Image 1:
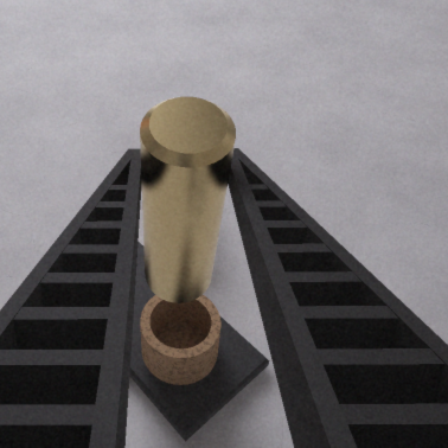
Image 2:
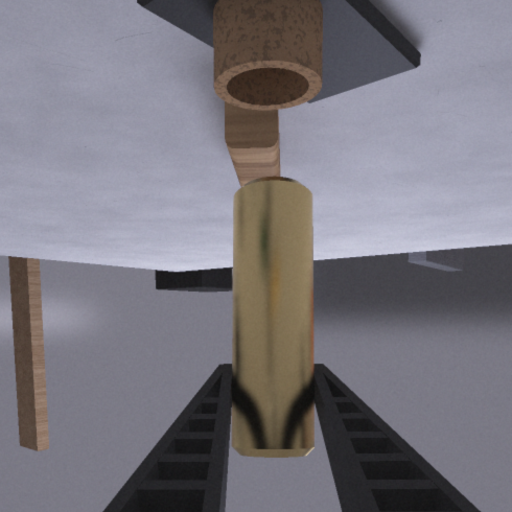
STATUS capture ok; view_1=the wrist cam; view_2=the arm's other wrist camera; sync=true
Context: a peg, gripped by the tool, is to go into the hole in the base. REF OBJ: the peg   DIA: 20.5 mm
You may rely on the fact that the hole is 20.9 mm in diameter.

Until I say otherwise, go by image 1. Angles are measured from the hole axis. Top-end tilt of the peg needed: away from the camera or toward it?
The top end needs tilting 11° away from the camera.
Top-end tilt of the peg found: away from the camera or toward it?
The top end is tilted 11° toward the camera.
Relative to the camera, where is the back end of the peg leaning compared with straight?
Toward the camera
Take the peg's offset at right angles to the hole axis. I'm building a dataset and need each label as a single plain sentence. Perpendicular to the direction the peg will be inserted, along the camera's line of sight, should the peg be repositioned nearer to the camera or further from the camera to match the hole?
It should be repositioned further from the camera.
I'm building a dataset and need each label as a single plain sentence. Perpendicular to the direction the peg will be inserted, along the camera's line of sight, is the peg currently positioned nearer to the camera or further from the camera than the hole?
It is positioned nearer to the camera.
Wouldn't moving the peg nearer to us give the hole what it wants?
No
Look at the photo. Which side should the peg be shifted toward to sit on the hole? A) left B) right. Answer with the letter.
B
